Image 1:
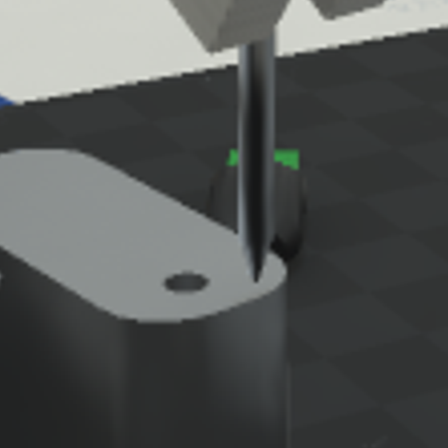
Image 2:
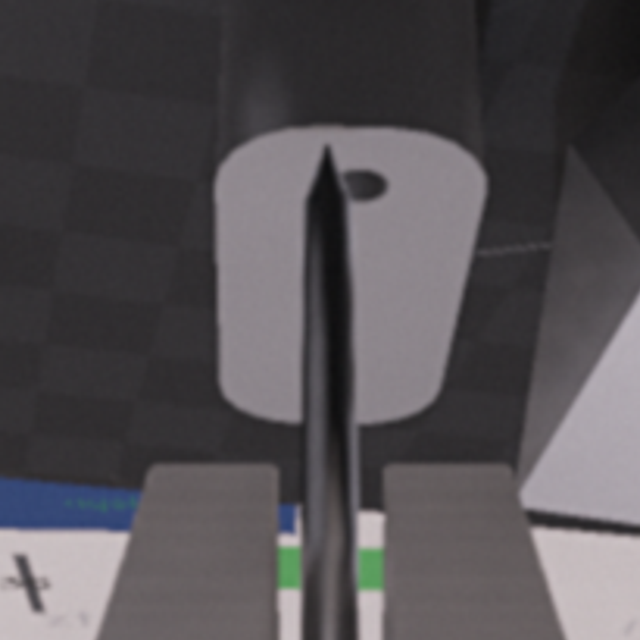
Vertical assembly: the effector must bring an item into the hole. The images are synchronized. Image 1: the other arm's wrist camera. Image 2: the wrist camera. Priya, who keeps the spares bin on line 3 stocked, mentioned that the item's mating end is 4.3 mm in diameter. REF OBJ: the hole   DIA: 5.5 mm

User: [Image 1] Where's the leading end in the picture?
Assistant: (255, 282)
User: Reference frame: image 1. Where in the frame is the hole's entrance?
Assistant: (186, 282)
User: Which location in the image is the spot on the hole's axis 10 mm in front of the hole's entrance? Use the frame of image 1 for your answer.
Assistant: (183, 206)
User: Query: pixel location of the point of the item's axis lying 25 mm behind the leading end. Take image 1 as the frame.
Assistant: (256, 85)
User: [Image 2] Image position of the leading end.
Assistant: (327, 146)
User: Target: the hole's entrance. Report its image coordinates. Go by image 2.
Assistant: (359, 186)
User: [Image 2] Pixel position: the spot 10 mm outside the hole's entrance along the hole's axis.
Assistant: (360, 279)
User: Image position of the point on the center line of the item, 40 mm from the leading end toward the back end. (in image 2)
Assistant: (329, 586)
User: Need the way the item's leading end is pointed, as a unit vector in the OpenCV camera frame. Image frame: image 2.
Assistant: [-0.01, -0.84, 0.55]
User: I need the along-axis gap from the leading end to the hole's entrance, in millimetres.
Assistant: 2.6 mm
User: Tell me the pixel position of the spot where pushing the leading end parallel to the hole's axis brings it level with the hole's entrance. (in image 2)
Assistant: (327, 122)
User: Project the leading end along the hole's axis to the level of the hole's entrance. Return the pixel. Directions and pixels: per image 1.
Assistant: (255, 301)
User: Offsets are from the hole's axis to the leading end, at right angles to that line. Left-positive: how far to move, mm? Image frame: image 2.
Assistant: -2.8 mm
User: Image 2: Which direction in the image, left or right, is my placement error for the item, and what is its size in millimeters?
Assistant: Left, 2.8 mm
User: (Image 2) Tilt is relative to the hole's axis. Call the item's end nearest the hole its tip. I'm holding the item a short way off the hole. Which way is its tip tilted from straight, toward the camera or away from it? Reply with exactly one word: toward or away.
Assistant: away
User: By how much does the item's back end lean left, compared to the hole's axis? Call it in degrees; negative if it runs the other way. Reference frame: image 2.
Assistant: 0
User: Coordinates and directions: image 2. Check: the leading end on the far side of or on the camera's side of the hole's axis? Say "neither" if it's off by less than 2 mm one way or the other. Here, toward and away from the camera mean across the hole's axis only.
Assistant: camera's side
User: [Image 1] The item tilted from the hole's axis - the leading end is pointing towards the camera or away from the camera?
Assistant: away
